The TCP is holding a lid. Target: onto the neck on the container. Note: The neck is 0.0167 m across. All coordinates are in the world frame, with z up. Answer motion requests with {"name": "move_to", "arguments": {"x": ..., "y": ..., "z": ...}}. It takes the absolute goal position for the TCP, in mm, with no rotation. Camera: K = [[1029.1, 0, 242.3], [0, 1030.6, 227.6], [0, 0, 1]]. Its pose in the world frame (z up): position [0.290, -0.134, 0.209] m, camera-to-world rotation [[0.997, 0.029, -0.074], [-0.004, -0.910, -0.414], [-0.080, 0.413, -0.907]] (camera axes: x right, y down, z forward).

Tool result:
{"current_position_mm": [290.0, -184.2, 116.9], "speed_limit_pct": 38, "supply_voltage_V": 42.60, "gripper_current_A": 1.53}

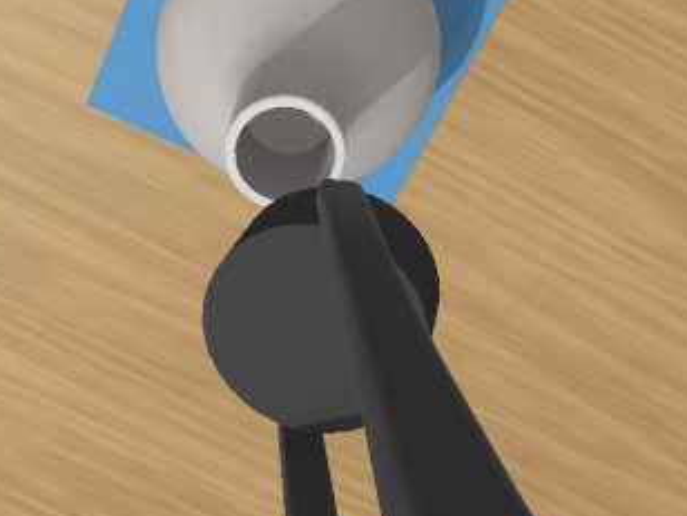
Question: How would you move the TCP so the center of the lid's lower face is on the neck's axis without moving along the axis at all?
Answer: {"name": "move_to", "arguments": {"x": 283.3, "y": -182.5, "z": 116.9}}
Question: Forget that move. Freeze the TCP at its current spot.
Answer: {"name": "move_to", "arguments": {"x": 290.0, "y": -184.2, "z": 116.9}}
